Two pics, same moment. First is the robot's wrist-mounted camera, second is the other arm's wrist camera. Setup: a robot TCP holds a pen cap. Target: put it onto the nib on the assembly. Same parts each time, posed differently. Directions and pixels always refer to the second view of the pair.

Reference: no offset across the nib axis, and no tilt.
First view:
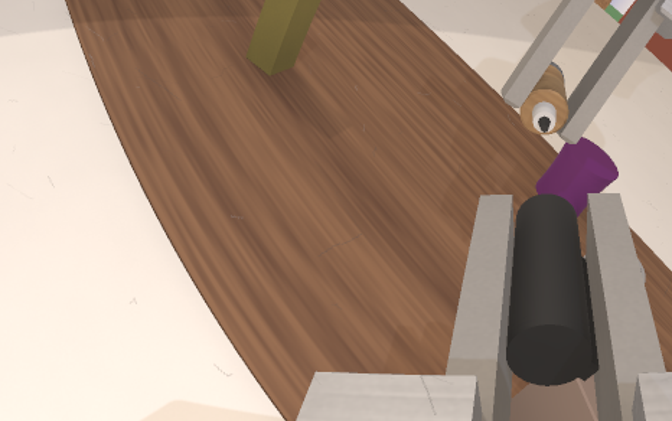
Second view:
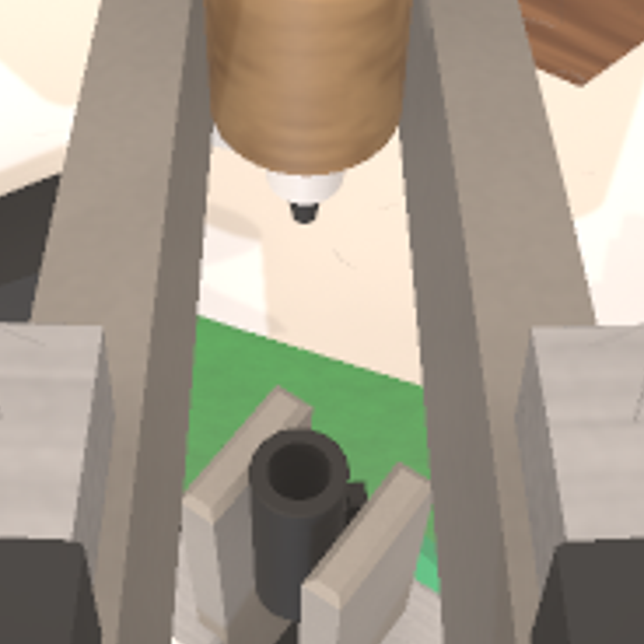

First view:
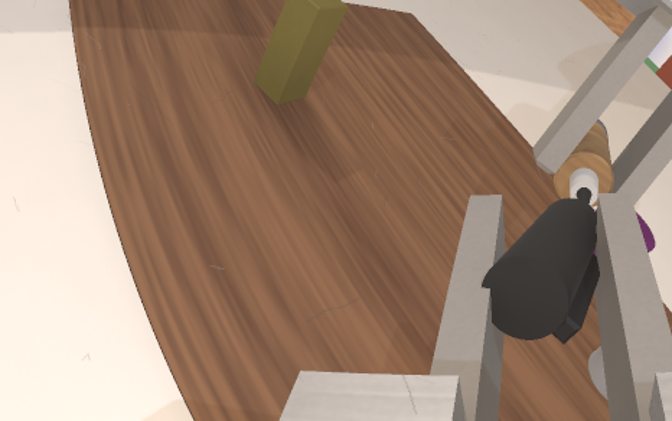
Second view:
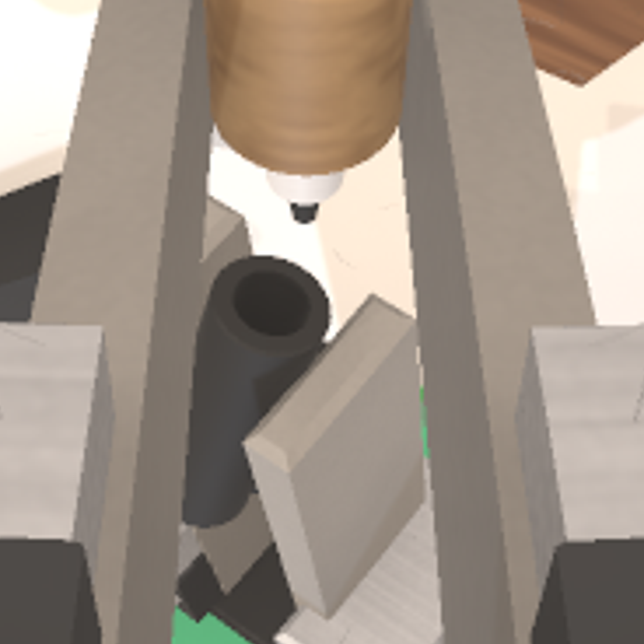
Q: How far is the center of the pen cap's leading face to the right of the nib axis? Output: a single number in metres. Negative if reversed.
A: -0.003
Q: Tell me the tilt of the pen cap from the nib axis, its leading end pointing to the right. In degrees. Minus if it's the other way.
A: 13
